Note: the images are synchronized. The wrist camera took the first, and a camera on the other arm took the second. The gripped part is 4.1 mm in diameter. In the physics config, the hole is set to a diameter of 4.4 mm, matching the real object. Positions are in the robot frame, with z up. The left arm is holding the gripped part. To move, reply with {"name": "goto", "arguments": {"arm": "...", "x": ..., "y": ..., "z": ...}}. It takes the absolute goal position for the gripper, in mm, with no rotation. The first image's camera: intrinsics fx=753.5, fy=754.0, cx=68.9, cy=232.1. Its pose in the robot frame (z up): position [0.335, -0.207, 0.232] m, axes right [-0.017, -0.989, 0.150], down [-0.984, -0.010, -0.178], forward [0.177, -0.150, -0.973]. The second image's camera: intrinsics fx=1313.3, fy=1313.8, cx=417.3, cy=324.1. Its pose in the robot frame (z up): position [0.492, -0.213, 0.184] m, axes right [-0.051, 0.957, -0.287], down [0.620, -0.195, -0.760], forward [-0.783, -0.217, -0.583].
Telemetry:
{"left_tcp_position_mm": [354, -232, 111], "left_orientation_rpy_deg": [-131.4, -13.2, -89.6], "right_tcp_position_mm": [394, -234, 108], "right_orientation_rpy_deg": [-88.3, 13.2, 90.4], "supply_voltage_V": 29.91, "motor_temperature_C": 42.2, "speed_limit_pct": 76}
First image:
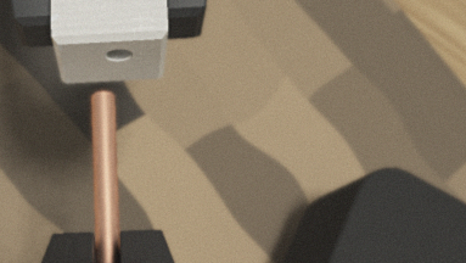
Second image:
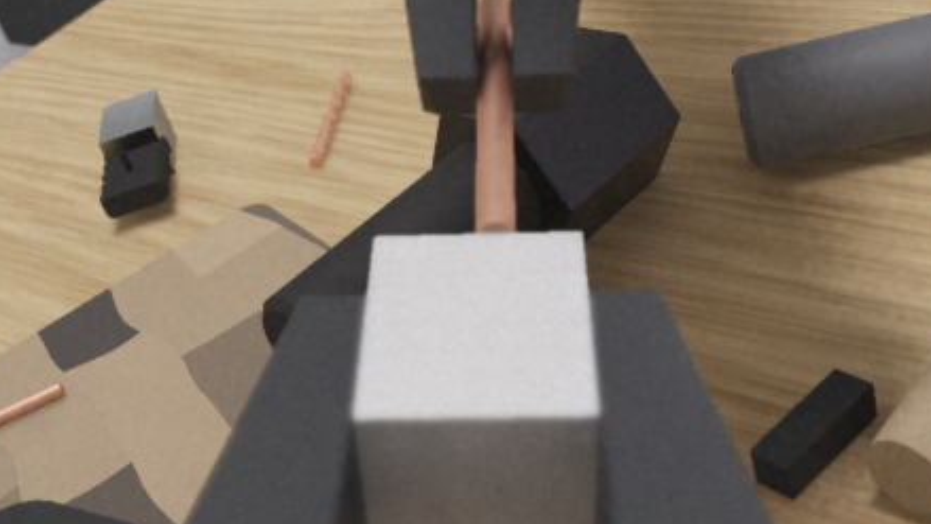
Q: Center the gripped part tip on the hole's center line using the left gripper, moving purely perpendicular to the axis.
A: {"name": "goto", "arguments": {"arm": "left", "x": 354, "y": -235, "z": 111}}
